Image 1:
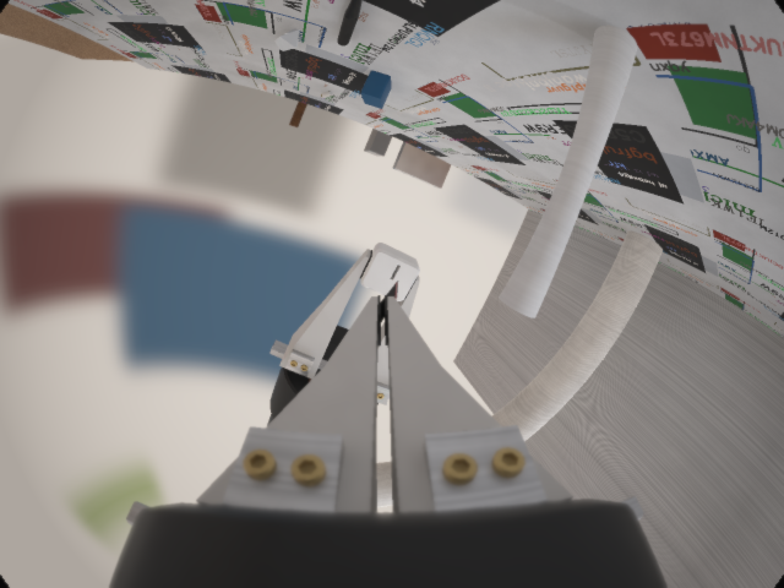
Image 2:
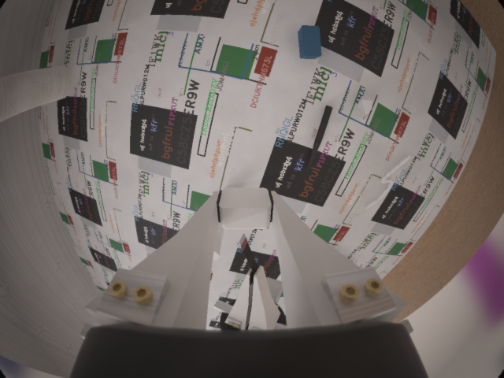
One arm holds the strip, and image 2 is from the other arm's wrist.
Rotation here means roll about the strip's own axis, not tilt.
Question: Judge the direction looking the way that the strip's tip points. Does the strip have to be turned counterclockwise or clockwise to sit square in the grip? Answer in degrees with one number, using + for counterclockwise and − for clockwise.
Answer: 3
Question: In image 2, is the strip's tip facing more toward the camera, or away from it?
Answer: toward
